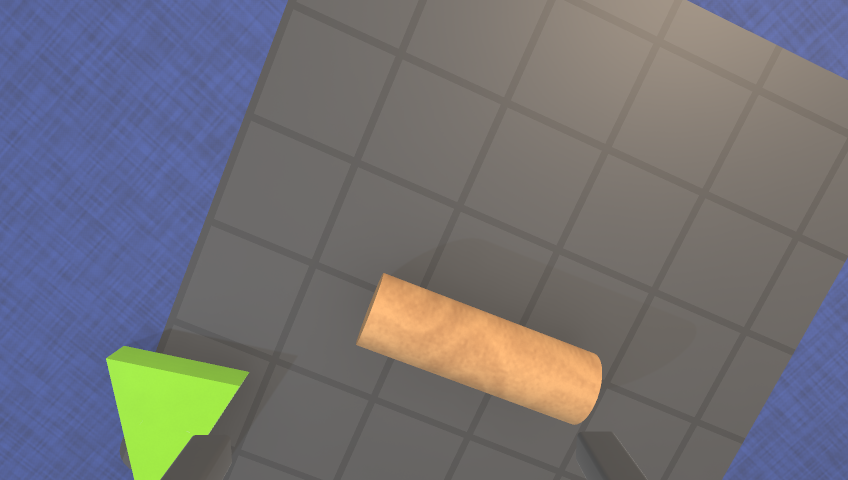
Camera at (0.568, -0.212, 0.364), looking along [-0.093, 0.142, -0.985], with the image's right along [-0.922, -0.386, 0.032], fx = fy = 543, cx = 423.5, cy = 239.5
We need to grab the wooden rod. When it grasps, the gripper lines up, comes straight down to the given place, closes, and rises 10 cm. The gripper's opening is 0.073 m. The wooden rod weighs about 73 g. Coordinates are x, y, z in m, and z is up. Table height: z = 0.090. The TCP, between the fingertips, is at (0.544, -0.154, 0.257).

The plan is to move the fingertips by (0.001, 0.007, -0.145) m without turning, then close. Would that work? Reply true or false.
false

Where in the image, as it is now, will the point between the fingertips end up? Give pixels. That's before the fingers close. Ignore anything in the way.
(398, 295)

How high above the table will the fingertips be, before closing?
0.022 m
